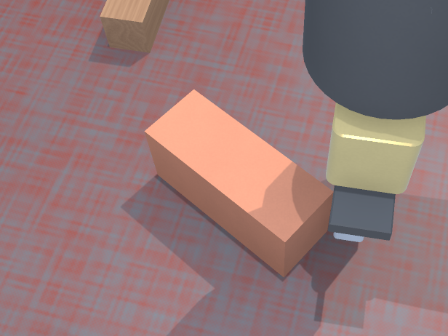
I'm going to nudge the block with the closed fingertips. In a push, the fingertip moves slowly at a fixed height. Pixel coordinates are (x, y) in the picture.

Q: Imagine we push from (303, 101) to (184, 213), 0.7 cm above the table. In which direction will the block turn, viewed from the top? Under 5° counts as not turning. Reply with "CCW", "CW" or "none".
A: CCW
